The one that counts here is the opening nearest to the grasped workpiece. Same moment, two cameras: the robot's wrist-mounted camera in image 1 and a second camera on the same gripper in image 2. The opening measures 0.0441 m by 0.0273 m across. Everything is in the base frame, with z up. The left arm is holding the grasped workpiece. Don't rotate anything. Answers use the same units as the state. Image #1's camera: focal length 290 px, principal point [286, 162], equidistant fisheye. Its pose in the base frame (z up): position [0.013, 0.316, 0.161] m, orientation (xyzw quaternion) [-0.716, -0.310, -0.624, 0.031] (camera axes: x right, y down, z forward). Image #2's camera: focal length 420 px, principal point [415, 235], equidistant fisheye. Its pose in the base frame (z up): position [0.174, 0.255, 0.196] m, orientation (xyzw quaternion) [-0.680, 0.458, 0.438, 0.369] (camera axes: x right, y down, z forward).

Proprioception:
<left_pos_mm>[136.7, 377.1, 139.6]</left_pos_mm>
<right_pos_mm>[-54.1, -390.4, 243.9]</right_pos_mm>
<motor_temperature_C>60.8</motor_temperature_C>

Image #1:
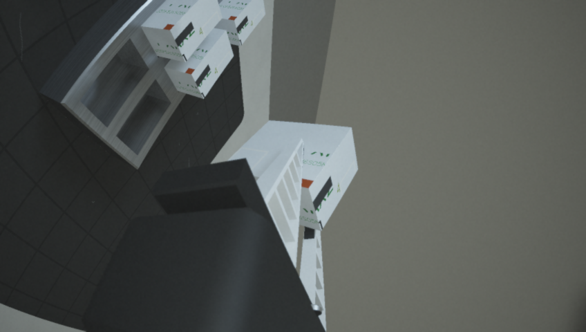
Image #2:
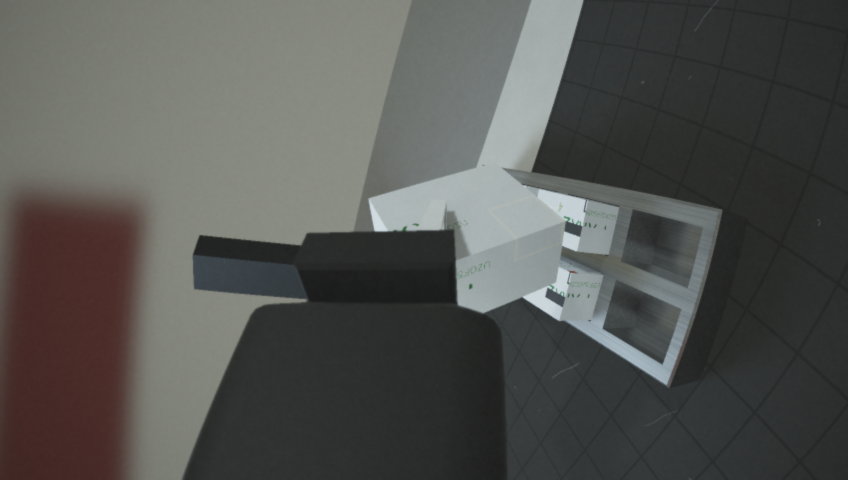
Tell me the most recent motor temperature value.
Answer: 60.8 C
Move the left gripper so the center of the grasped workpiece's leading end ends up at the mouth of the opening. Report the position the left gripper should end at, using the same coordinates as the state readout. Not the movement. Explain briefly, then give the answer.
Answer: Now at [136.7, 377.1, 139.6]
Move by [-2.4, -0.5, -80.6]
x: 136.7 - 2.4 = 134.3
y: 377.1 - 0.5 = 376.6
z: 139.6 - 80.6 = 59.0
Final answer: [134.3, 376.6, 59.0]
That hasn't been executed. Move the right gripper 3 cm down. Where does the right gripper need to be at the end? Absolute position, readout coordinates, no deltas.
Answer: [-54.1, -390.4, 213.9]
